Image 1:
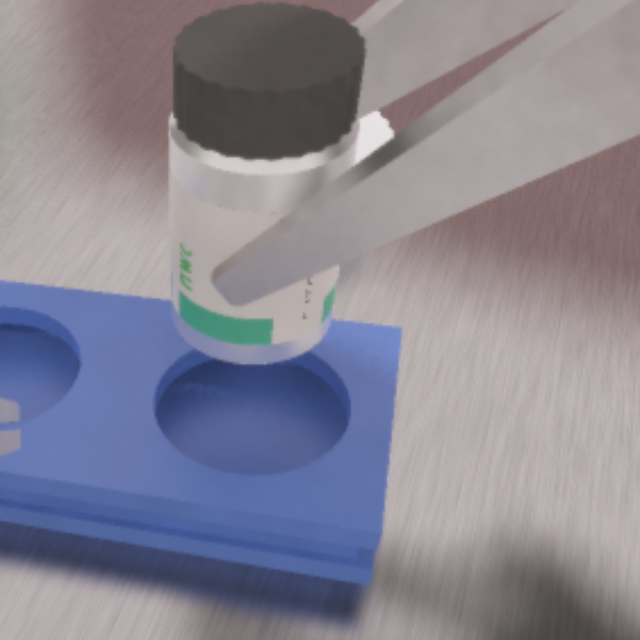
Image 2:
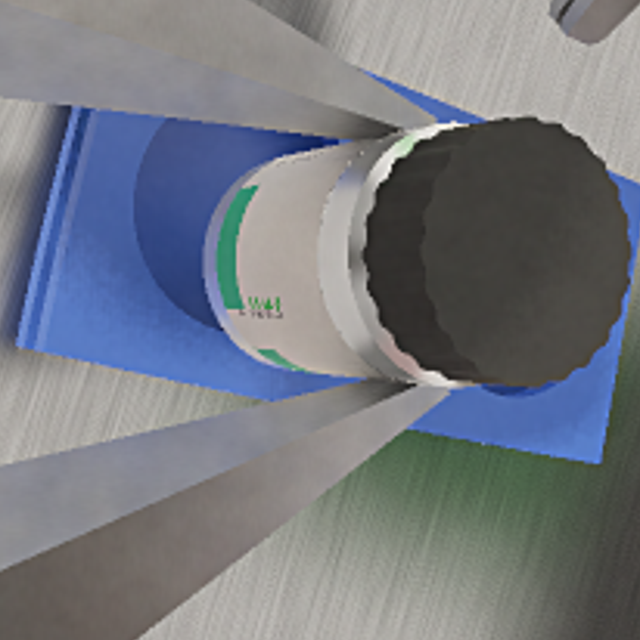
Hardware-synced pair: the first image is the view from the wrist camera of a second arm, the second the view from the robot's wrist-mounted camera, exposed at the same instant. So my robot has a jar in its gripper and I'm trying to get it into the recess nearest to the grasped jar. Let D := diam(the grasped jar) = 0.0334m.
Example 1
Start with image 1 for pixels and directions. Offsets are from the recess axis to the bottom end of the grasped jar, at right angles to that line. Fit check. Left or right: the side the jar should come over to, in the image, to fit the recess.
Right
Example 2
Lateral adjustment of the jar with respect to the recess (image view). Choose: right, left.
Right
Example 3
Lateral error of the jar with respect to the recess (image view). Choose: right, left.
Left
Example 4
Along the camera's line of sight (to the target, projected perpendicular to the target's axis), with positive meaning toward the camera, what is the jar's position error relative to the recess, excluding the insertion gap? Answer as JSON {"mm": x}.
{"mm": -9.4}
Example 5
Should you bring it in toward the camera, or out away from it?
In toward the camera
